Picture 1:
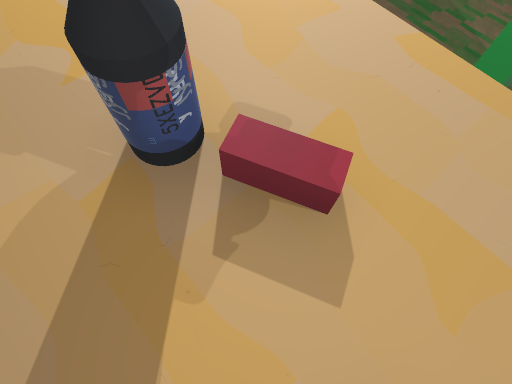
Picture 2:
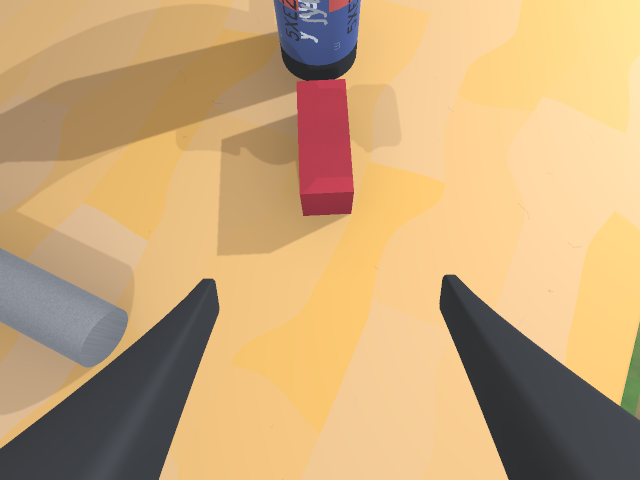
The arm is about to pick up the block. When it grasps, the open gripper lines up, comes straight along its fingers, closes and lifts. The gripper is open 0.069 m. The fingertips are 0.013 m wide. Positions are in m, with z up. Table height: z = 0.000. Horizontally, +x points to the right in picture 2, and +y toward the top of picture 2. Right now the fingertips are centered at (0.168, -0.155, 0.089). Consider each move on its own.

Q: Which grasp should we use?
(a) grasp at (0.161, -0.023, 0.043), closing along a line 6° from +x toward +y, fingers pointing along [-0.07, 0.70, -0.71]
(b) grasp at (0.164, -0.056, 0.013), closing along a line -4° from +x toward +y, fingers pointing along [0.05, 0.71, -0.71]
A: (b)

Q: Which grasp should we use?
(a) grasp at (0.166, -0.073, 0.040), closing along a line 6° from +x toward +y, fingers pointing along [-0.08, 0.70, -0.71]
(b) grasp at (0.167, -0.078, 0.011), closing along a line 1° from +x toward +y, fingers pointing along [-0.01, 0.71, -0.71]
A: (b)

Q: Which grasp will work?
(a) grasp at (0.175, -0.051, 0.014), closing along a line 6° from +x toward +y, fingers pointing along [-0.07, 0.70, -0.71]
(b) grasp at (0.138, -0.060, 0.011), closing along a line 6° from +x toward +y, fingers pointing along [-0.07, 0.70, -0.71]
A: (a)

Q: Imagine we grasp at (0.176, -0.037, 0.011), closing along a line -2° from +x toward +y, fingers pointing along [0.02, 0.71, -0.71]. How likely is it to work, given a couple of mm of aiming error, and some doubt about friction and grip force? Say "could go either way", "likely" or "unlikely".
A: likely

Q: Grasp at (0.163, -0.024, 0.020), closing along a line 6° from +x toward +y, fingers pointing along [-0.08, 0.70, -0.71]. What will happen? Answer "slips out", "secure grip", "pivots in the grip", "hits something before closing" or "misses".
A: secure grip

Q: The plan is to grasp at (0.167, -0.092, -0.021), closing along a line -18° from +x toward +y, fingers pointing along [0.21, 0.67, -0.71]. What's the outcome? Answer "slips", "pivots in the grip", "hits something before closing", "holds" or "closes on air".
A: hits something before closing
